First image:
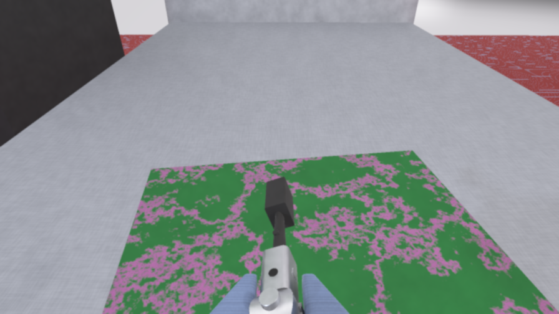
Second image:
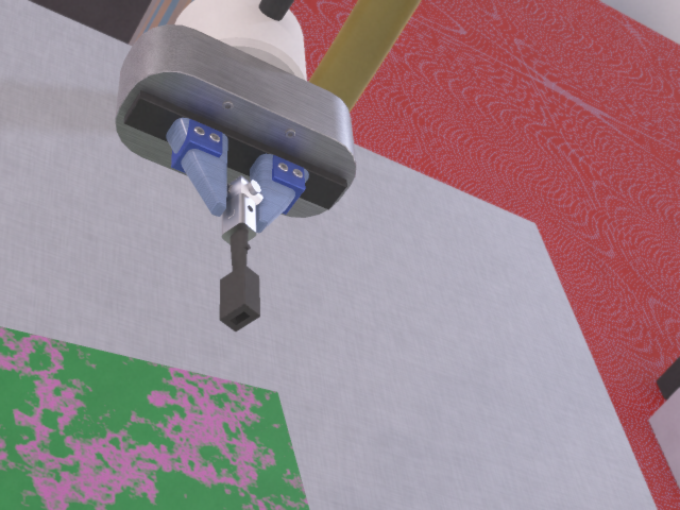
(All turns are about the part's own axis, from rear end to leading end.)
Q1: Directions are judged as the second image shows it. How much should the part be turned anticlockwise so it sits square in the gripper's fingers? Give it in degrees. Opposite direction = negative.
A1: 20
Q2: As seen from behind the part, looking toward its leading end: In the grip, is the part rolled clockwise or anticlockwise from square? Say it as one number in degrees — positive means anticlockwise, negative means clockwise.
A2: 20
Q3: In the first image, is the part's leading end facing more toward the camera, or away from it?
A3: Away
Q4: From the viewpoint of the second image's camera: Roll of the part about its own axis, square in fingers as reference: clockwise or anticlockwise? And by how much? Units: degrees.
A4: Clockwise, 20 degrees
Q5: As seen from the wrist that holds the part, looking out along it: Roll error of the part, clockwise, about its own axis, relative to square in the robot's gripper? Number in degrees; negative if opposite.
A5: -20
